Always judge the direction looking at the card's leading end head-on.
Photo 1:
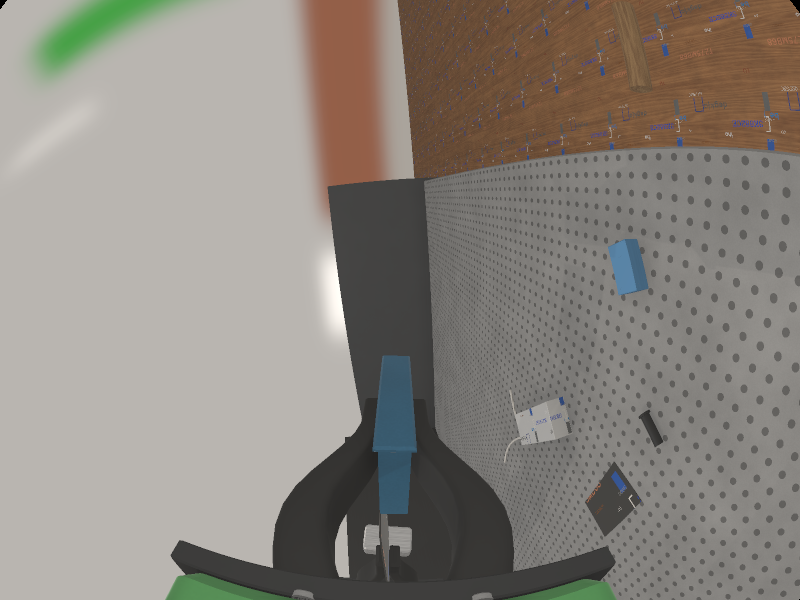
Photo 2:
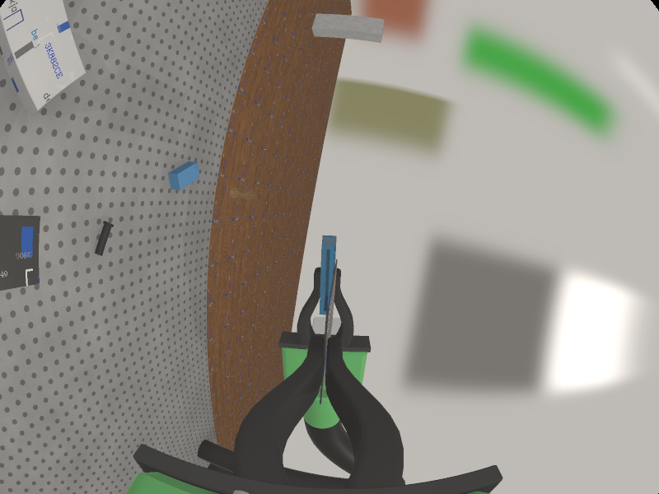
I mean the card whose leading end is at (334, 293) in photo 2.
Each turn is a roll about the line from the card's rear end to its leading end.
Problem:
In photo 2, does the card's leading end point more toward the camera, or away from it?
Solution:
Away
